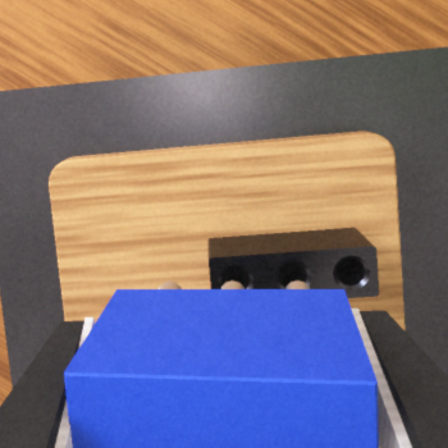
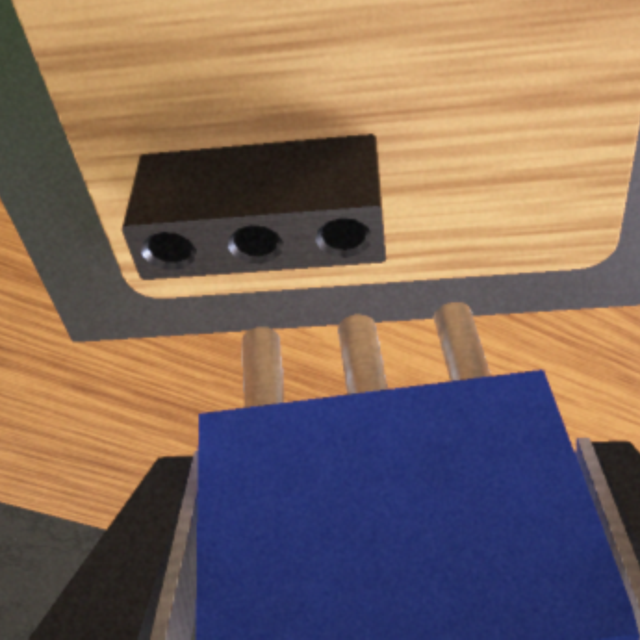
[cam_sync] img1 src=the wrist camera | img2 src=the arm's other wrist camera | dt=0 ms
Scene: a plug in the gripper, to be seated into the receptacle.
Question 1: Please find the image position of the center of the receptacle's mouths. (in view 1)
[293, 277]
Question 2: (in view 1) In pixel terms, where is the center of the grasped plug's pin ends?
[233, 292]
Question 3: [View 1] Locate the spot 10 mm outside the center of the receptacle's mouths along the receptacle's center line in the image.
[301, 294]
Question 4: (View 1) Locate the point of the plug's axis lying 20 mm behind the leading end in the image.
[226, 343]
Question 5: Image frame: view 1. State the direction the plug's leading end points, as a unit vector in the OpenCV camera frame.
[0.18, -0.14, 0.98]
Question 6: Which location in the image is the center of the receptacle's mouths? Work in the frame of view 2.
[255, 244]
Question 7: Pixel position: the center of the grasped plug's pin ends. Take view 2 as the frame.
[356, 327]
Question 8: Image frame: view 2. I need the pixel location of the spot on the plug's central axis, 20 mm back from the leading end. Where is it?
[381, 472]
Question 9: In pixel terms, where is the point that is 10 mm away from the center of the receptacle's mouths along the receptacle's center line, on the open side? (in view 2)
[250, 301]
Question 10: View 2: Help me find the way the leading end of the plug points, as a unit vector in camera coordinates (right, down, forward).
[-0.08, -0.65, 0.75]
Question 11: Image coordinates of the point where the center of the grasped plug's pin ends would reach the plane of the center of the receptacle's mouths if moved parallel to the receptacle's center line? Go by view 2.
[353, 250]
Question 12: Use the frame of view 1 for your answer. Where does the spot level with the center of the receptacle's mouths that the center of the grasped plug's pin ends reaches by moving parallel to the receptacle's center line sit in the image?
[229, 269]
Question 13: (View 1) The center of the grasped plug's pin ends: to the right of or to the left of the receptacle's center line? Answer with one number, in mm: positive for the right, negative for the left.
-12.3
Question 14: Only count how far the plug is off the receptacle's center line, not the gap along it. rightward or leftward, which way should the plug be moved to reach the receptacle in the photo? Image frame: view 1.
rightward
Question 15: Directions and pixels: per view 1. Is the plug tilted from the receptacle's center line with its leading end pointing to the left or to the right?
Right
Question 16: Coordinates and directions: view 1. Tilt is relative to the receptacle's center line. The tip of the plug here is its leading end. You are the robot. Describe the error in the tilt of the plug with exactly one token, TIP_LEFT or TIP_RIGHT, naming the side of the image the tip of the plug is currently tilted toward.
TIP_RIGHT
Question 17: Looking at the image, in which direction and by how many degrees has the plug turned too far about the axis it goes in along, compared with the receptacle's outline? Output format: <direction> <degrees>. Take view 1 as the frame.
clockwise 1.7
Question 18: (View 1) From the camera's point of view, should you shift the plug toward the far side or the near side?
The far side
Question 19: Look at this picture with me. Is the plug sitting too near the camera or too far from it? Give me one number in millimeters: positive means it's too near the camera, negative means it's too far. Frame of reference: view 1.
+5.1 mm
